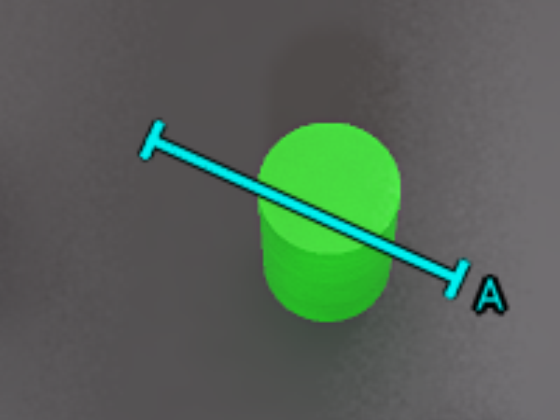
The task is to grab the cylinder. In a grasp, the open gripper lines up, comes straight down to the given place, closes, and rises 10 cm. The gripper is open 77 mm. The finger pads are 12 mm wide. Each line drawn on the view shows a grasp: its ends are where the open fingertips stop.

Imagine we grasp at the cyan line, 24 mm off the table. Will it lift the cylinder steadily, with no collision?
Yes
